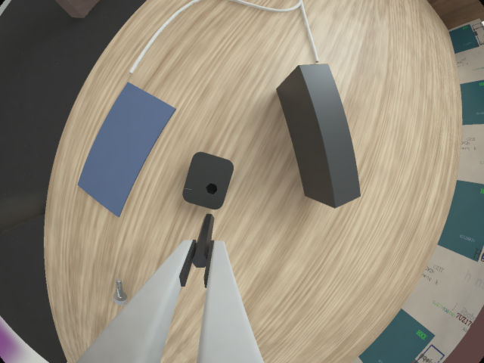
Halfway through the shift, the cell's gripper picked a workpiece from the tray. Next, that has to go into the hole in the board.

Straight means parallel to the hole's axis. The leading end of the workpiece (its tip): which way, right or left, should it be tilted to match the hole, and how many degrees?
Left, 3°
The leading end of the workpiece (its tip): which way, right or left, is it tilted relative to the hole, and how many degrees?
Right, 3°
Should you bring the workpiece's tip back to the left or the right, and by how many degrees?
The left, 3°
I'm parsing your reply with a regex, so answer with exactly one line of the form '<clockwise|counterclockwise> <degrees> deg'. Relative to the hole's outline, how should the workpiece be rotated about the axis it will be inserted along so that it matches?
clockwise 17 deg
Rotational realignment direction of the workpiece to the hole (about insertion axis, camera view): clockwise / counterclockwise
clockwise
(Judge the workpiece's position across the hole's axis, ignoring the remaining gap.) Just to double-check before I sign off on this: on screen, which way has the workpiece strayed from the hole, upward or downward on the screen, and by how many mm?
Downward, 24 mm
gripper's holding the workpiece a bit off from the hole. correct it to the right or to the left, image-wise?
to the right
